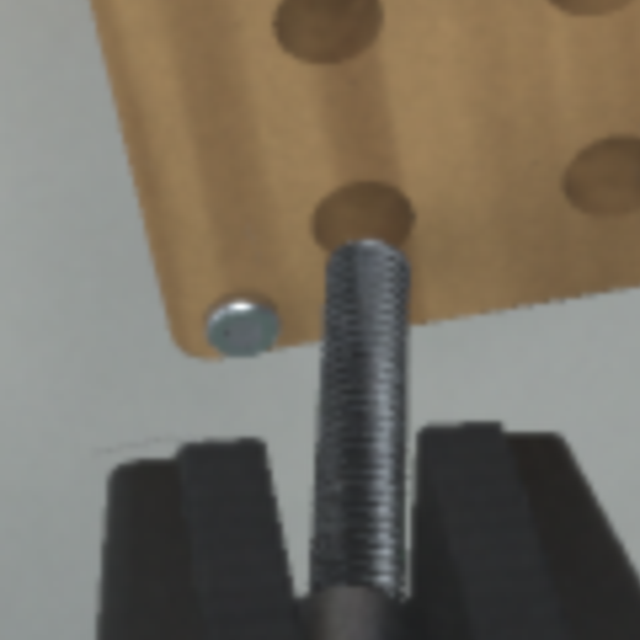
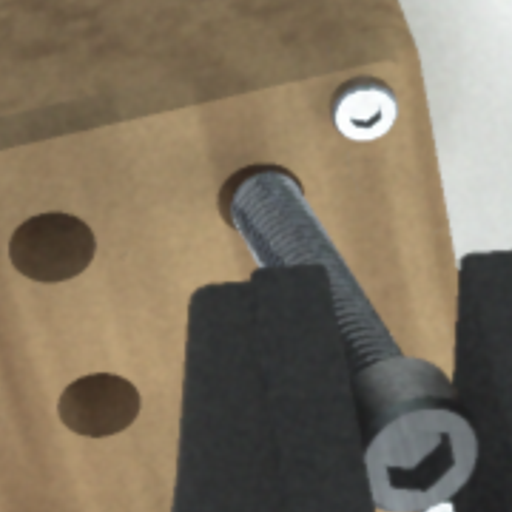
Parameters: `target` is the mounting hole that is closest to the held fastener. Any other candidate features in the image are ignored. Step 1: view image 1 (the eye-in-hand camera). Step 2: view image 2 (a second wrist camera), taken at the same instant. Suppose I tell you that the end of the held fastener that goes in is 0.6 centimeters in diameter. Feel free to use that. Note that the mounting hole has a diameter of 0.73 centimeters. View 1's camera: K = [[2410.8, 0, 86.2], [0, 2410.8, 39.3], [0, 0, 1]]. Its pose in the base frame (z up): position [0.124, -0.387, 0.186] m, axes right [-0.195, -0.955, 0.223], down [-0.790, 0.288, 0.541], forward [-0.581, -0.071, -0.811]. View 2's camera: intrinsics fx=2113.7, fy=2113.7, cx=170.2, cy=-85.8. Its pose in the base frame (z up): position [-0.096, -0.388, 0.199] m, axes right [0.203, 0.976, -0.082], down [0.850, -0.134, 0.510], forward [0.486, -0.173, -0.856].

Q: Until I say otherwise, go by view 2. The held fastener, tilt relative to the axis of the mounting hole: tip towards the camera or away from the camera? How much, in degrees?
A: Away, 4.4°
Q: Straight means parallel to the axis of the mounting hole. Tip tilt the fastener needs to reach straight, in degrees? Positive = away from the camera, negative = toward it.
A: -4.4°
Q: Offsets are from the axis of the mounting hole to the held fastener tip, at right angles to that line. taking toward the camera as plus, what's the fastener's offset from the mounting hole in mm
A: +2 mm
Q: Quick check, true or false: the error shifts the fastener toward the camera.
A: True
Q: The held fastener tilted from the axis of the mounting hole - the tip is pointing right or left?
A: Left
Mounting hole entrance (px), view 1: (362, 221)
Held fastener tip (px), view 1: (367, 265)
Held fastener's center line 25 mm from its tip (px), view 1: (357, 561)
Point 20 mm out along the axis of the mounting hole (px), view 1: (404, 424)
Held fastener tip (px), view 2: (264, 201)
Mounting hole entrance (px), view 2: (260, 199)
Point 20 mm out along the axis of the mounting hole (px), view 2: (298, 357)
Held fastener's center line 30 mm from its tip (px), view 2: (391, 413)
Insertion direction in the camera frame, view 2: [-0.10, -0.48, 0.87]
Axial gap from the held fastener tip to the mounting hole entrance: 3 mm
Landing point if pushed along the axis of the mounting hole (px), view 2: (259, 182)
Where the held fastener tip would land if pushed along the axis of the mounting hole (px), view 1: (362, 240)
